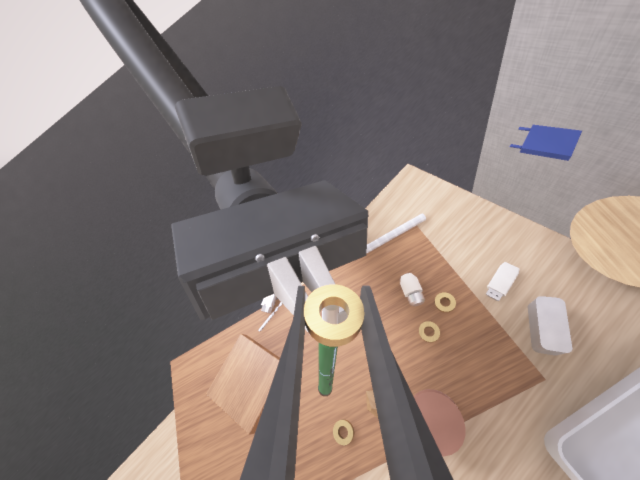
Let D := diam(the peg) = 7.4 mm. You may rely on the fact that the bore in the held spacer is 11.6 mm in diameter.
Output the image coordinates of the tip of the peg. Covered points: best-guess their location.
(331, 302)

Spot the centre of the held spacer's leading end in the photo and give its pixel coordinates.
(333, 318)

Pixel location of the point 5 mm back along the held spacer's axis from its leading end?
(333, 311)

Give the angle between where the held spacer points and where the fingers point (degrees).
67

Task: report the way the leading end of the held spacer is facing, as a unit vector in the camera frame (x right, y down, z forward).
[0.00, 0.68, 0.73]

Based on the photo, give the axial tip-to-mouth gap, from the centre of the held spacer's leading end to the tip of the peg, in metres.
0.0036

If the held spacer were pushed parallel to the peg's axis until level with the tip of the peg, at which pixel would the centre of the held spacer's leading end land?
(333, 322)

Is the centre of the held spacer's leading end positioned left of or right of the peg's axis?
Right

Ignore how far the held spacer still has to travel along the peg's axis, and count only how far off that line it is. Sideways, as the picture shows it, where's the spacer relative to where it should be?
Too far right

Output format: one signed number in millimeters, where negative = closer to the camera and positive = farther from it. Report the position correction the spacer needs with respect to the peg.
8.8
